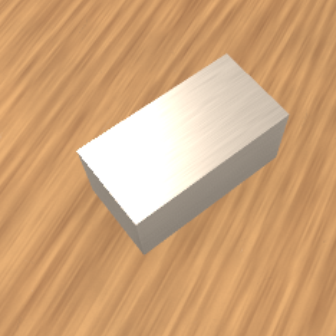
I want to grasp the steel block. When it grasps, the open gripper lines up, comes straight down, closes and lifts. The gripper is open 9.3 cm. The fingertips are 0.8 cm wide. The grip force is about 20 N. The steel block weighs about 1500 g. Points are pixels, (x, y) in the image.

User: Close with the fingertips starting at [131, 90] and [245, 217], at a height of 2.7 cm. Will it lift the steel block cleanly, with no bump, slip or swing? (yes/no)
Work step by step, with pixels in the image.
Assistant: Way in: clear.
The fingers overlap it by 1.7 cm from their tips.
Width at the pads: 4.6 cm
Once gripped, the pads press on it head-on.
Weight: about 1500 g
Center of mass: [185, 154], 0.2 cm horizontally from the middle of where it's gripped
The pads can hold that.
Answer: yes
